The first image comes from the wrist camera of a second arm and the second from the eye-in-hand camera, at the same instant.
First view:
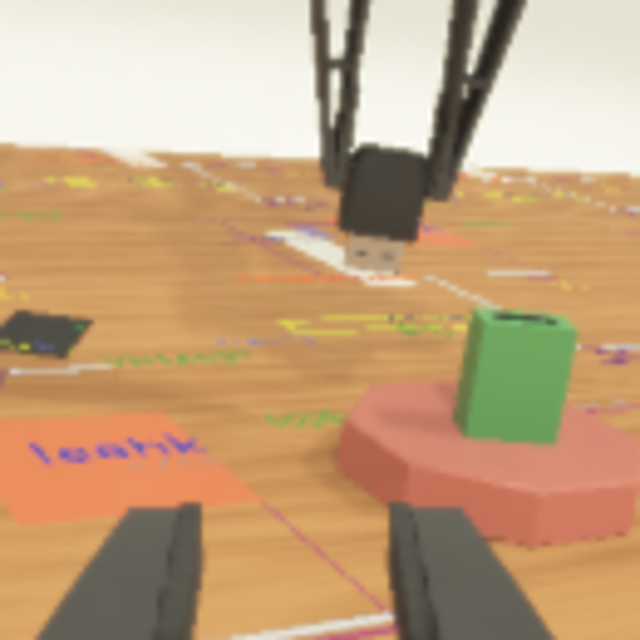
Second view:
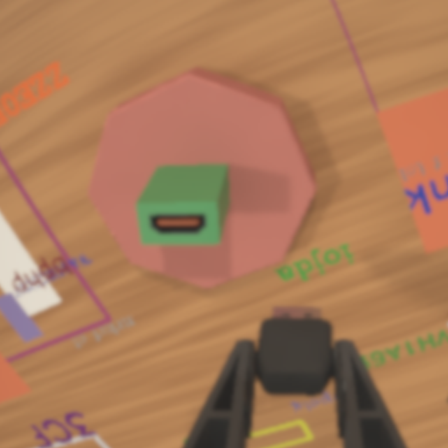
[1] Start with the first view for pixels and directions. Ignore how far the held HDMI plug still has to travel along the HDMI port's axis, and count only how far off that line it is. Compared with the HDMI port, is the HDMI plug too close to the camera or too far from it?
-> Too far

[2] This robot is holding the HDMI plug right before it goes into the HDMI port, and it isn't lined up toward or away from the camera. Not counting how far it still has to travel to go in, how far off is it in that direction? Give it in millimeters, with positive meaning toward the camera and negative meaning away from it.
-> -19.2 mm

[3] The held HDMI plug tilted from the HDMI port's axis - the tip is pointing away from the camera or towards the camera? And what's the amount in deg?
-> 1 deg towards

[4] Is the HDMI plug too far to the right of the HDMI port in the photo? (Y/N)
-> N

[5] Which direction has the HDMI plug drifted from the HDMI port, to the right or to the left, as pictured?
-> It has drifted to the left.

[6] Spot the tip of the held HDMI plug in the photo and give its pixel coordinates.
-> (369, 269)

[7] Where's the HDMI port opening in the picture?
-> (524, 318)

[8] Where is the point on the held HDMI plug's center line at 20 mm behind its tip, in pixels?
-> (384, 191)

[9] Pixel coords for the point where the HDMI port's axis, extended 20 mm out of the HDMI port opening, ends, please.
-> (540, 234)

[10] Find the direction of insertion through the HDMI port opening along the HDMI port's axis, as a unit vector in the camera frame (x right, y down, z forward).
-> [-0.13, 0.95, 0.28]

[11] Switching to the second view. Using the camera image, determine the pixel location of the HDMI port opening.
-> (177, 224)

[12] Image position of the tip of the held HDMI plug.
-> (297, 312)

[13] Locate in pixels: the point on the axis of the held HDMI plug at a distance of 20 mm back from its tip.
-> (295, 356)

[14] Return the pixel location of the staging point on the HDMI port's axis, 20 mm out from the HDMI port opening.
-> (163, 261)

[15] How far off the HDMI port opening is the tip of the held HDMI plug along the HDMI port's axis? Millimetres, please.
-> 1.5 mm

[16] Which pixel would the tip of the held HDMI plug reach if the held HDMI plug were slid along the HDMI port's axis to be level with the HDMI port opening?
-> (297, 309)

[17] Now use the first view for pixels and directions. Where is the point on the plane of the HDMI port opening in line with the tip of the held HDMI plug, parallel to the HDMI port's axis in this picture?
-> (368, 275)
